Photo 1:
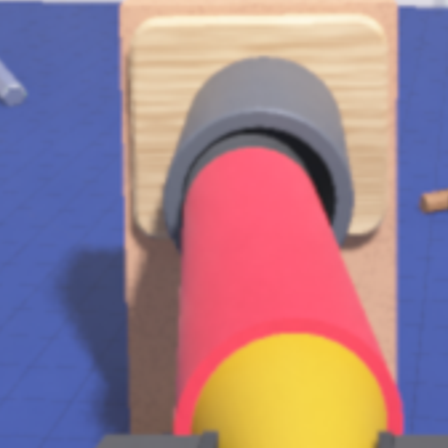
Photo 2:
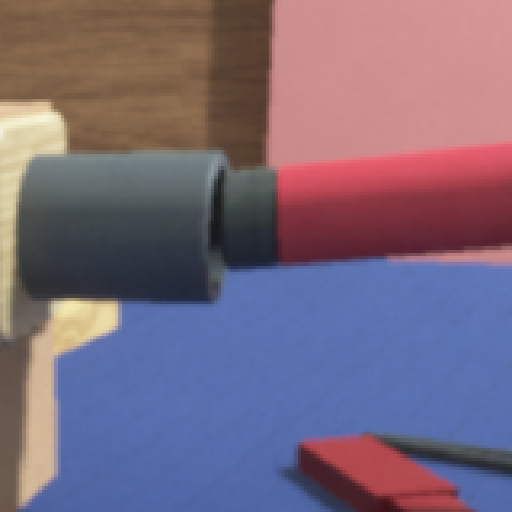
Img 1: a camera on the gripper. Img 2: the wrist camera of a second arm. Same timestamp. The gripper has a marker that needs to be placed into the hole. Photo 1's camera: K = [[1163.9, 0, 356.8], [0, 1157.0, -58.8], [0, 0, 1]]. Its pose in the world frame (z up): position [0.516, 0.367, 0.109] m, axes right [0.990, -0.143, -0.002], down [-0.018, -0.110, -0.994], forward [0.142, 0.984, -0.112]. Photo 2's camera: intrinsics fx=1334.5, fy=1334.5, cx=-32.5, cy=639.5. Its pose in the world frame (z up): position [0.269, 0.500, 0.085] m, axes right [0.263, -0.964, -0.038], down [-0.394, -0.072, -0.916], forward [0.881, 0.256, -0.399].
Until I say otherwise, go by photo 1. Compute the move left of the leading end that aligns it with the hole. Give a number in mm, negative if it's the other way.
-1.6
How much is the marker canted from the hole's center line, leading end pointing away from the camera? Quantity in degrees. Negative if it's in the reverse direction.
5
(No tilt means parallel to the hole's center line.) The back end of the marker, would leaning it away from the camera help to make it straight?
Yes
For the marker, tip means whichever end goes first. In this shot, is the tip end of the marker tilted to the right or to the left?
It's tilted to the left.
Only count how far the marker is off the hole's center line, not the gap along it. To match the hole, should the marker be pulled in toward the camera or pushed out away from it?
Pushed out
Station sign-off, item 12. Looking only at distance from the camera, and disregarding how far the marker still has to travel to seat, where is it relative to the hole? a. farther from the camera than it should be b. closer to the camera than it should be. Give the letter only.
b
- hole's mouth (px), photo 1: [259, 201]
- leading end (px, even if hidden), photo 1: [248, 195]
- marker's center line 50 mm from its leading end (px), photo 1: [270, 322]
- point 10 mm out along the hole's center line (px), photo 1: [257, 227]
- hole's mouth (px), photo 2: [219, 229]
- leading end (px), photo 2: [223, 222]
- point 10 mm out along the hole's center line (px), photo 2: [274, 229]
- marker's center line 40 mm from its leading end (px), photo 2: [459, 200]
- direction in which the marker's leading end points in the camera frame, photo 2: [-0.96, 0.00, 0.29]
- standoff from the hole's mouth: 1.0 mm
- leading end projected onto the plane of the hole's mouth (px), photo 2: [218, 222]
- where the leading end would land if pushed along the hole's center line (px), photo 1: [248, 193]
